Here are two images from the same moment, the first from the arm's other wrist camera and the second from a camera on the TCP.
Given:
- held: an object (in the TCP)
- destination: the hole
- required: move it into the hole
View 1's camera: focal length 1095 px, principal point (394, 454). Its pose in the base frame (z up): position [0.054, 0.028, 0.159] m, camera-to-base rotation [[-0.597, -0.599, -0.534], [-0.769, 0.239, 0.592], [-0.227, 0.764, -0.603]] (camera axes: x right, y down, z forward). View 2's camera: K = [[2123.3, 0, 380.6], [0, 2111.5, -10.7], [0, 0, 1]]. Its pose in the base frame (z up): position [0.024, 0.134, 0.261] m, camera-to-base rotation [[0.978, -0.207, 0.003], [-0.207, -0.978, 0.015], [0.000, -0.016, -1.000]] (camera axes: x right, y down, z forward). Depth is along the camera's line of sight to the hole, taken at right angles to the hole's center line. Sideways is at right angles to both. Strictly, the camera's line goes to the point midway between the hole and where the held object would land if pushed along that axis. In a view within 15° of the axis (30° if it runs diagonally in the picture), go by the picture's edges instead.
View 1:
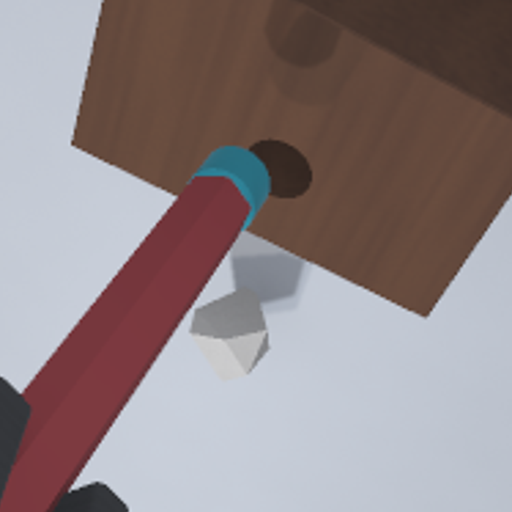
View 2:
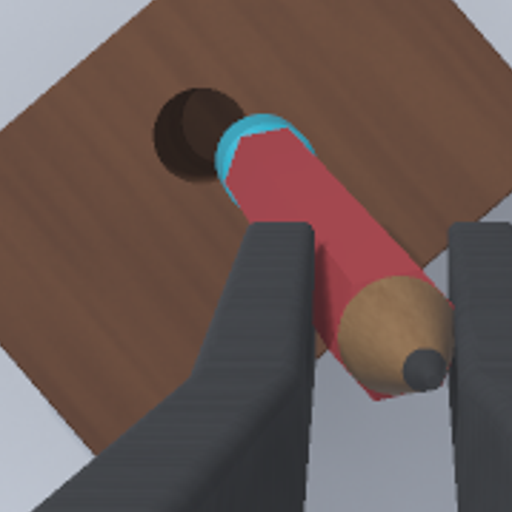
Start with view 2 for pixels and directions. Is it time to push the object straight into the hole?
No. Swing the object's back end 10° to the left and 5° toward the top of the picture, pivoting on its leading end. Move the object 7.0 mm to the left and 1.7 mm toward the top of the picture. Then slide it straight in.
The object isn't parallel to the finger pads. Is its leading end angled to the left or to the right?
Left
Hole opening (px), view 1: (278, 169)
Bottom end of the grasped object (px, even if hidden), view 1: (239, 175)
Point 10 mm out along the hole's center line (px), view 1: (257, 213)
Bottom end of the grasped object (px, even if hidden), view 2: (260, 158)
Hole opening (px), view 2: (201, 135)
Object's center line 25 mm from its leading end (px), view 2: (294, 201)
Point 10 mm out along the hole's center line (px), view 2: (193, 140)
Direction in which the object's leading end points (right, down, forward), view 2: [-0.18, -0.08, 0.98]
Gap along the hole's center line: 11.1 mm
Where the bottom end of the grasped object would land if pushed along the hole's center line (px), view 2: (266, 151)
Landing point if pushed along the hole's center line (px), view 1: (263, 127)
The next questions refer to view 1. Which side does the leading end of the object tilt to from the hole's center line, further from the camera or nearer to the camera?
Further
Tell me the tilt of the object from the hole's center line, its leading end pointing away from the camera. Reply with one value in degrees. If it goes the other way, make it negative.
10
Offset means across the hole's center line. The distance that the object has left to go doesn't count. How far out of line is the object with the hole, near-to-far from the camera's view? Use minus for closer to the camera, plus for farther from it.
-5.6 mm
